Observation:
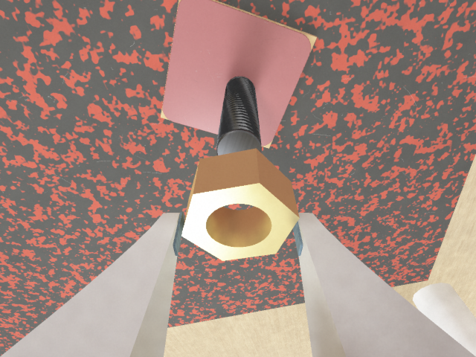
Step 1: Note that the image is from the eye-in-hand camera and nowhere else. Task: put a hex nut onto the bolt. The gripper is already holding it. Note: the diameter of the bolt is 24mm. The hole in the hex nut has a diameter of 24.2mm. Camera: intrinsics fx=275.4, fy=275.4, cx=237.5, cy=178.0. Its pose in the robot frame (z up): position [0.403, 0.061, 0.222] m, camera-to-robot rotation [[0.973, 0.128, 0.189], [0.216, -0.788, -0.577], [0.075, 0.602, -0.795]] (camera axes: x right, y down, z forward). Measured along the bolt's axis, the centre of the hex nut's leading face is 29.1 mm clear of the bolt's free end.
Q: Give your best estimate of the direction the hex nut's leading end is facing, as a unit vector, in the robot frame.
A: [0.06, 0.05, -1.00]

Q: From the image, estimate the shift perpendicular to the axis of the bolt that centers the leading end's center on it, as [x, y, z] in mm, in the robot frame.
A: [-0.6, 1.9, -0.1]

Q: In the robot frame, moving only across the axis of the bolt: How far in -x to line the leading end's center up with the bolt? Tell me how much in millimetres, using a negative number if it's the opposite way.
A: +1

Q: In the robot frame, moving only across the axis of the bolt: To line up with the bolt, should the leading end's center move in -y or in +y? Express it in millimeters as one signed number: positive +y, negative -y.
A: +2

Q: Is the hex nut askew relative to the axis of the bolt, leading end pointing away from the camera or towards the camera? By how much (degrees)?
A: Towards, 4 degrees

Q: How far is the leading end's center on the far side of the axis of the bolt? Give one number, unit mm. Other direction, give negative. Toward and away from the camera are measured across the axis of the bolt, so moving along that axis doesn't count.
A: +2

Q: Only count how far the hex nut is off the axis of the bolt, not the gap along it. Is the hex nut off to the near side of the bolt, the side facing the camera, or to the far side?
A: far
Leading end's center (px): (238, 190)
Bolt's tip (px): (238, 151)
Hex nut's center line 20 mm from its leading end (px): (238, 226)
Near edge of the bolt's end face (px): (239, 131)
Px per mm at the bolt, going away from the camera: 1.7
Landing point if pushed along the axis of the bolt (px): (239, 154)
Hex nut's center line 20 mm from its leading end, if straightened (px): (237, 223)
